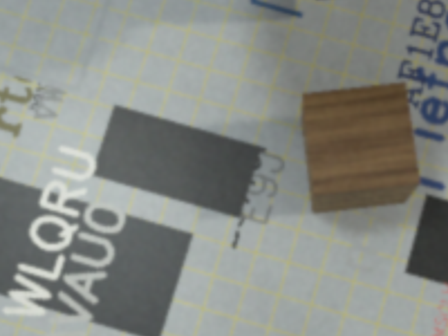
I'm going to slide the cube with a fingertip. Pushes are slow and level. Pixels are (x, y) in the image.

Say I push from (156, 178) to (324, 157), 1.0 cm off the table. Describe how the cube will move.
It slides along with almost no turn.
